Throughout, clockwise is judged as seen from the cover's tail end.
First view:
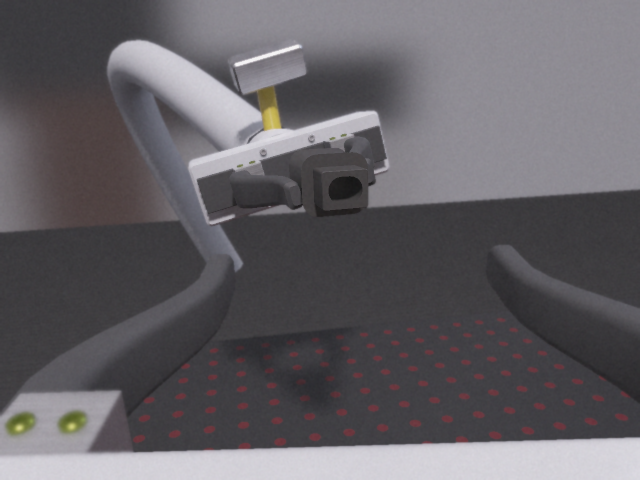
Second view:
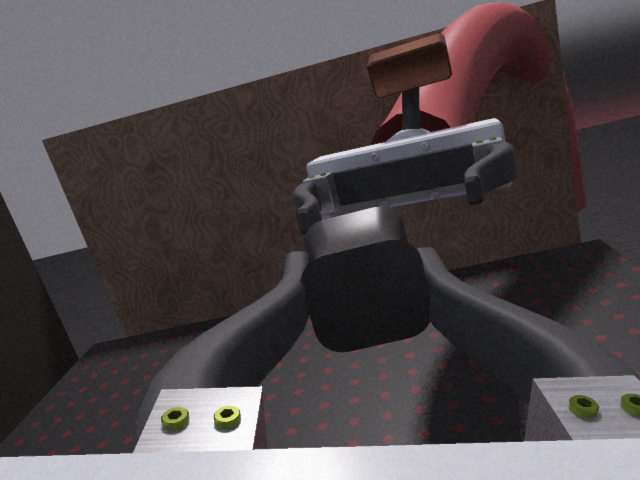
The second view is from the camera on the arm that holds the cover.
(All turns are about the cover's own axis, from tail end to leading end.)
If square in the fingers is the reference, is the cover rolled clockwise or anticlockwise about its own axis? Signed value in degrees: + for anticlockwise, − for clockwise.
+13
